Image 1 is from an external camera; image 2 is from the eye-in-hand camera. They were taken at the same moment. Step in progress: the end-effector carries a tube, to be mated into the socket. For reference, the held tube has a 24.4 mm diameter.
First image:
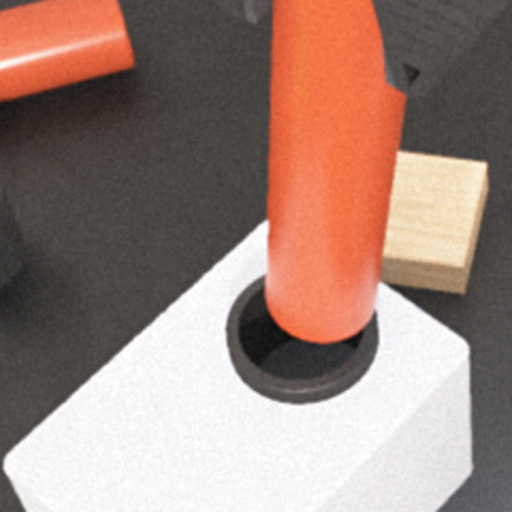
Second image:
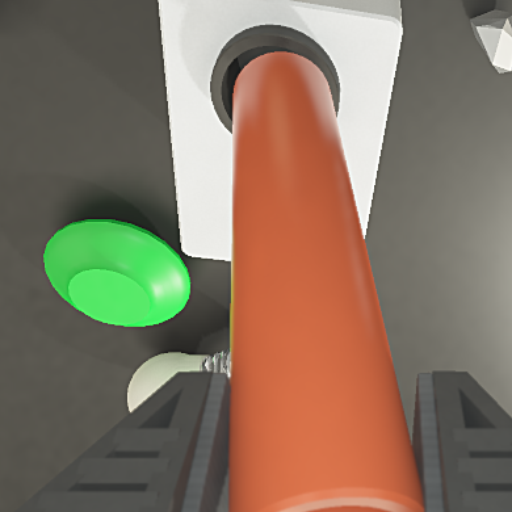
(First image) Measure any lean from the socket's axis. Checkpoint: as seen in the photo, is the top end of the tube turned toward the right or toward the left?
right
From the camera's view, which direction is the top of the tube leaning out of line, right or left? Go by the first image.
Right
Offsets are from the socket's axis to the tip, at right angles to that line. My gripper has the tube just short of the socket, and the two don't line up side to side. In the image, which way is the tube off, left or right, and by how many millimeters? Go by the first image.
Right, 5.7 mm
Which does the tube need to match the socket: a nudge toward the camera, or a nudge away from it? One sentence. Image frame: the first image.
It needs a nudge toward the camera.
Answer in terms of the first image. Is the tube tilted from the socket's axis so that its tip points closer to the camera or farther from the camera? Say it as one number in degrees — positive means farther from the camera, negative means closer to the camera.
5
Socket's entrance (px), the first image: (301, 325)
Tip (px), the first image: (321, 293)
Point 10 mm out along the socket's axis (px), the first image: (296, 300)
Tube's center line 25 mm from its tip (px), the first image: (326, 232)
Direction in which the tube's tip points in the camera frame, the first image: [-0.12, 0.46, 0.88]
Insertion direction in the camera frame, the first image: [0.02, 0.52, 0.85]
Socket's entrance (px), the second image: (275, 99)
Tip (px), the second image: (282, 100)
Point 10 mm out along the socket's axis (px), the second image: (270, 118)
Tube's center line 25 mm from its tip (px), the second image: (288, 152)
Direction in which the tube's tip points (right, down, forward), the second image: [-0.15, -0.70, 0.69]
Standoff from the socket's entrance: 9.7 mm
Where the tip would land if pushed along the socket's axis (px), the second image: (286, 82)
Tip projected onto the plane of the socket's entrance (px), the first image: (325, 317)
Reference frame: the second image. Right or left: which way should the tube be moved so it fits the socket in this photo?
left
